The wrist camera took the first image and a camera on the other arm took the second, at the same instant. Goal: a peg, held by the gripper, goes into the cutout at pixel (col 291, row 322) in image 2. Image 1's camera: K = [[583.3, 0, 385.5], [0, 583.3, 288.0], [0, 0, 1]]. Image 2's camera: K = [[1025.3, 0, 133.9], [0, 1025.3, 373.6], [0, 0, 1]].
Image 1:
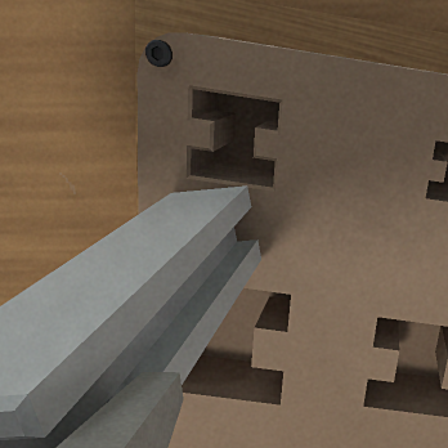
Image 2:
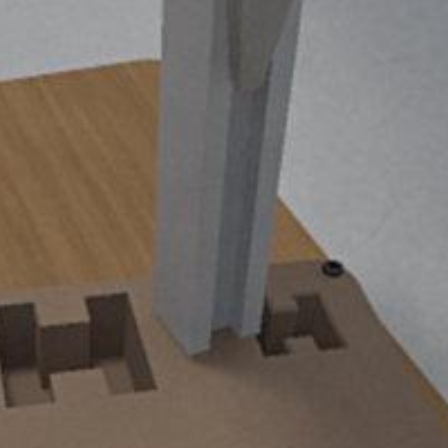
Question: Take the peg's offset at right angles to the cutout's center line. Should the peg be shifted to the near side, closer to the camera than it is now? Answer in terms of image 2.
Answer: No

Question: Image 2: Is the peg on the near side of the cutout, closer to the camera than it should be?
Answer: Yes

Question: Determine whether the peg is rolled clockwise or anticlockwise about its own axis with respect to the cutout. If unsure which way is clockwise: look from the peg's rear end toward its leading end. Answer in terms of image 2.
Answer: Anticlockwise

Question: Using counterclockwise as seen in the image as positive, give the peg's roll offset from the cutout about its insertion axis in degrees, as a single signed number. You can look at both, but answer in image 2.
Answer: 14

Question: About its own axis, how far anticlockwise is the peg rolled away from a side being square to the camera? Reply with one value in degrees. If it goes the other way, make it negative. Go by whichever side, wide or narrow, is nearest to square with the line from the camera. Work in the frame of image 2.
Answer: 32

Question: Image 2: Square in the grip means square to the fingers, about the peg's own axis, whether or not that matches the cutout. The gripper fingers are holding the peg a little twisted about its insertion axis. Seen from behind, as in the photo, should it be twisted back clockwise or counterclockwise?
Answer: Clockwise

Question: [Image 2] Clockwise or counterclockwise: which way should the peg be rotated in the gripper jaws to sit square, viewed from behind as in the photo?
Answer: Clockwise
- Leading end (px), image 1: (218, 225)
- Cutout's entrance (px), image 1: (233, 140)
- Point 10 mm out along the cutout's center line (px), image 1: (223, 145)
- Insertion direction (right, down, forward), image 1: [0.00, -0.37, 0.93]
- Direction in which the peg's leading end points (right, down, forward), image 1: [0.02, -0.39, 0.92]
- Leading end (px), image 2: (204, 323)
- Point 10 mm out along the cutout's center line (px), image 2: (297, 293)
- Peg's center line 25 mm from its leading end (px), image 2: (211, 245)
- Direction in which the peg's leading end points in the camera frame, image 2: [-0.01, 0.71, 0.70]
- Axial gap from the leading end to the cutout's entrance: 0.0005 m
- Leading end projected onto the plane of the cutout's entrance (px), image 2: (204, 324)
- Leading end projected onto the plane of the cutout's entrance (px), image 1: (219, 225)
